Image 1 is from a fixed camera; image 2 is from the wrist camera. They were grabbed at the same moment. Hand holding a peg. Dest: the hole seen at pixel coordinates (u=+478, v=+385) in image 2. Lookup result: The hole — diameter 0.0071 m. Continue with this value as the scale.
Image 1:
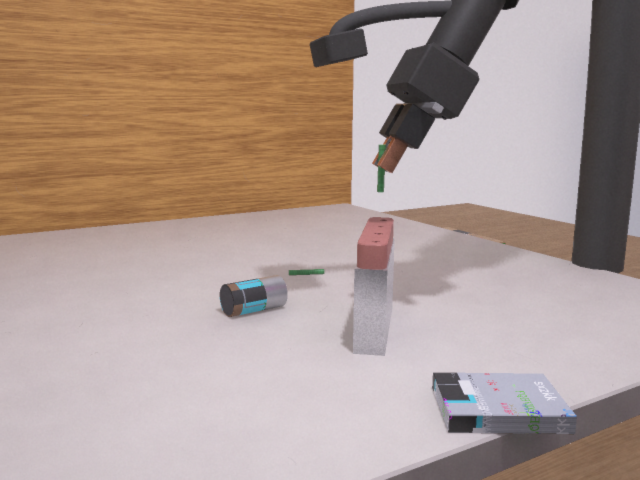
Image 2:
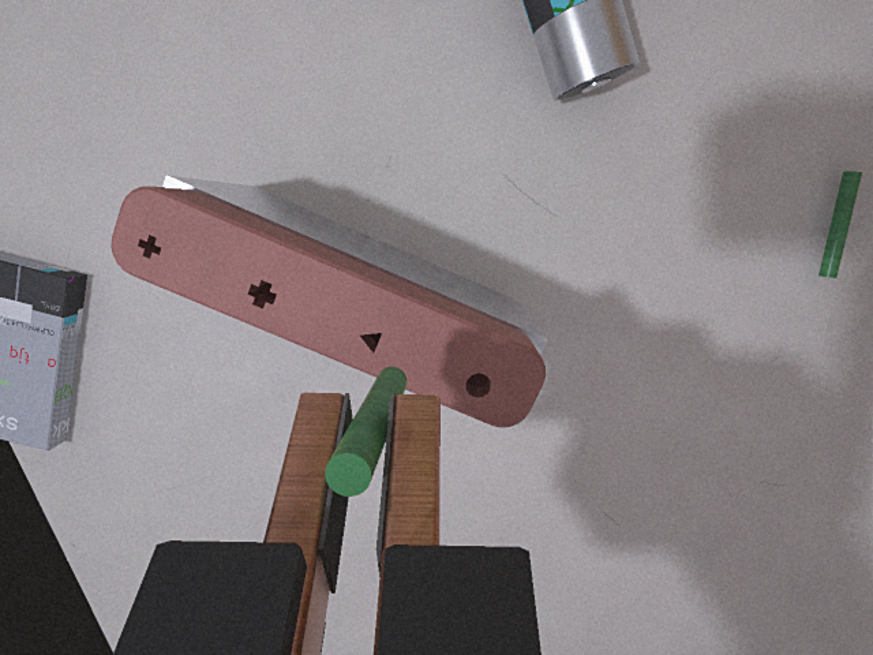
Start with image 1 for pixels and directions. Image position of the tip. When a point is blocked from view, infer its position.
(380, 191)
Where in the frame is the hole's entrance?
(383, 220)
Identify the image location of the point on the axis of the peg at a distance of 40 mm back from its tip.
(382, 148)
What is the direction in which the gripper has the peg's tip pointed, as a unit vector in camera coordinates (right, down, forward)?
[-0.01, 0.97, 0.26]
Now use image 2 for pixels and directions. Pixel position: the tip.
(392, 381)
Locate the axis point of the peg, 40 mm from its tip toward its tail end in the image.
(353, 463)
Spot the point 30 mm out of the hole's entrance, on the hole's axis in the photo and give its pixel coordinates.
(485, 427)
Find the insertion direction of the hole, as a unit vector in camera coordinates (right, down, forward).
[0.02, -0.21, 0.98]
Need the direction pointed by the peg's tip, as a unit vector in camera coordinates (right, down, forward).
[0.06, -0.21, 0.98]
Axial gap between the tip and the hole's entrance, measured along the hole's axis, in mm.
31 mm
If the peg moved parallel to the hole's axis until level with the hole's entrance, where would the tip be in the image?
(403, 346)
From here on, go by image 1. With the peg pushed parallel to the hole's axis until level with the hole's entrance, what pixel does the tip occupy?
(379, 224)
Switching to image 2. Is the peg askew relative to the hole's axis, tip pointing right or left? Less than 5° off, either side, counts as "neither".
neither
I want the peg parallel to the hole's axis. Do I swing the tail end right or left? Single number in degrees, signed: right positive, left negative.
+2.4
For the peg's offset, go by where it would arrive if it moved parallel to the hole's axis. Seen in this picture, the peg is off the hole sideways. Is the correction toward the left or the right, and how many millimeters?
Toward the right, 21 mm
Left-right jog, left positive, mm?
-21 mm
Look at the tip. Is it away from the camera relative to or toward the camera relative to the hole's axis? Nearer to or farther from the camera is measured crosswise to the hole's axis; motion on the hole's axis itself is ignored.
toward
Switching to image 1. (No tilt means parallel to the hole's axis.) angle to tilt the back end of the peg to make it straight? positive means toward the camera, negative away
-2.3°
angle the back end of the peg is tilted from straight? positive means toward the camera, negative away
+2.3°
